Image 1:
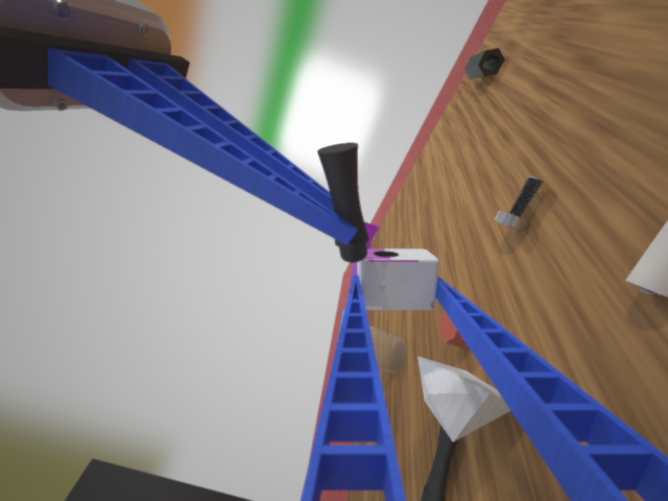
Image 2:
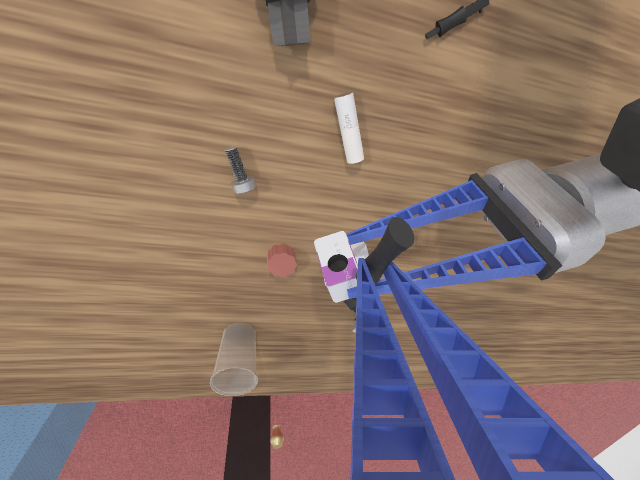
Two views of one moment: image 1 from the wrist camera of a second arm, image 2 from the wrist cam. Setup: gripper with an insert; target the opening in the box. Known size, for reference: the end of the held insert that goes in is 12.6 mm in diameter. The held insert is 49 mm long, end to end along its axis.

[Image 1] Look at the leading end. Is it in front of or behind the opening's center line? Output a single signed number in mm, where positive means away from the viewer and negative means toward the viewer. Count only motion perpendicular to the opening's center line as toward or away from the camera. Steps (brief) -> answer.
Image 1: leading end at (354, 254), opening at (386, 253)
Image 2: leading end at (365, 277), opening at (337, 262)
Let g be the gap along the axis, d the offset away from image 1's camera, and s the offset to the right in image 1
s ≈ -15.3 mm
In image 1 it looks -1.0 mm out along the axis: 0.97 g + 0.25 d + 0.01 s = -1.0
In image 2 it looks 12.9 mm across the axis (right is positive): -0.99 d + 0.12 s = 12.9
Solving: g = 3.0 mm, d = -14.9 mm
Answer: -14.9
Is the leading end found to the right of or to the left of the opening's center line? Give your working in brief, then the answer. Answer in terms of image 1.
Leading end at (354, 254), opening at (386, 253)
Gap along the axis ≈ 3.0 mm
Pushed straight in, it lands at (353, 261)
Its miss has a component of 31.9 px to the left
Scale that way ≈ 2.09 px/mm
Offset = 31.9 / 2.09 = 15.3 mm
Answer: left
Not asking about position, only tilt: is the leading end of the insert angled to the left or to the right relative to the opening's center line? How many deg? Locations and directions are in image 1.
right, 7°
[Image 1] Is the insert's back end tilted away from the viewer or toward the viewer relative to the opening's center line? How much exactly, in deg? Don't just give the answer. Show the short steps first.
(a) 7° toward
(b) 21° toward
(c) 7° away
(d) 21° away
If it were straight, the insert would be seen about 75° from end-on
It's seen about 54° from end-on
Its back end leans 75 - 54 = 21° toward the viewer, so its leading end points away from the viewer
Answer: b
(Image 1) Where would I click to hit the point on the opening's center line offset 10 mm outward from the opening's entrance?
(387, 234)
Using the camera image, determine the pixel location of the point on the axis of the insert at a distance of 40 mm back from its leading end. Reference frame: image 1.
(341, 171)
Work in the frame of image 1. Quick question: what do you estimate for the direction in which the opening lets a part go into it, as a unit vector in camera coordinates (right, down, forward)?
[0.00, 0.97, 0.24]
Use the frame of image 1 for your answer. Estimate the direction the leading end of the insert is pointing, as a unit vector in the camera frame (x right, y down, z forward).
[0.16, 0.81, 0.57]
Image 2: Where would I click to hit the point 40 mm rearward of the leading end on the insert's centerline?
(393, 242)
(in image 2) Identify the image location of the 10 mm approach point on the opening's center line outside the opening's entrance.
(334, 254)
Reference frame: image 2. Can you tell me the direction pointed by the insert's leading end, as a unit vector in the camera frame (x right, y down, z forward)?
[-0.18, 0.51, 0.84]
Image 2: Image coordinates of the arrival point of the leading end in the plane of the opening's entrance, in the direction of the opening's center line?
(366, 279)
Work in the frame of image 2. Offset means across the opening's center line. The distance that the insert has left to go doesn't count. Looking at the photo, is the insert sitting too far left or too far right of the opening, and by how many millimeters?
Too far right, 14.1 mm
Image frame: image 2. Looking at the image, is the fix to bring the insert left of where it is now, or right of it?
The fix is to bring it left.
